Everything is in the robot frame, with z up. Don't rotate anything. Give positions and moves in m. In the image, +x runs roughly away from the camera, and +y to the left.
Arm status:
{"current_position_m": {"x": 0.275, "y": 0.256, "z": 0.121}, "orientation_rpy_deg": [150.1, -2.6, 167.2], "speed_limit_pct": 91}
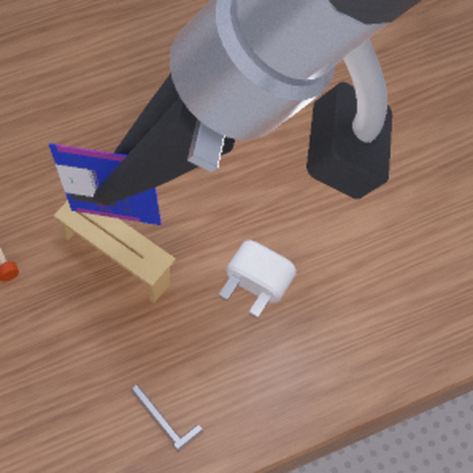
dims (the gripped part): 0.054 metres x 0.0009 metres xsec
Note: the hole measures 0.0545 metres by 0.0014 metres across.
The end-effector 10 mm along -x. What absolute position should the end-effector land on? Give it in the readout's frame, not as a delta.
{"x": 0.265, "y": 0.256, "z": 0.121}

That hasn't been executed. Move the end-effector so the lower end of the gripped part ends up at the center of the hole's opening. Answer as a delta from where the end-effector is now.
{"x": 0.012, "y": 0.007, "z": -0.043}
